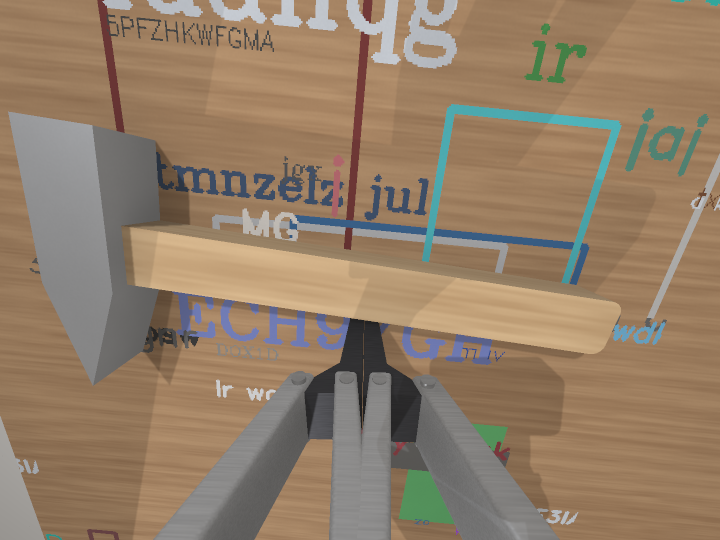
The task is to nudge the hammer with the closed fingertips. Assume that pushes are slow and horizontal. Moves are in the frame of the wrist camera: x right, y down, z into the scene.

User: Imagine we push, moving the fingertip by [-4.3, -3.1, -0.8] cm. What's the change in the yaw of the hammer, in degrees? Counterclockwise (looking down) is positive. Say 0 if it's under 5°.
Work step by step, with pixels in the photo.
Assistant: The push goes from [363, 336] to [266, 270].
In the photo, it goes mostly left.
The center of mass is at [136, 244]. Projected to the push's height, it's at [150, 241].
The push's line passes above the center of mass.
Pushing left, above the center of mass, turns it counterclockwise.
Answer: 17

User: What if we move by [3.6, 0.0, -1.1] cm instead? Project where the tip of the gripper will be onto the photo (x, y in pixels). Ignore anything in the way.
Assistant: [448, 342]

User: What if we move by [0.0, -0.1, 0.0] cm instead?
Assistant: [363, 334]
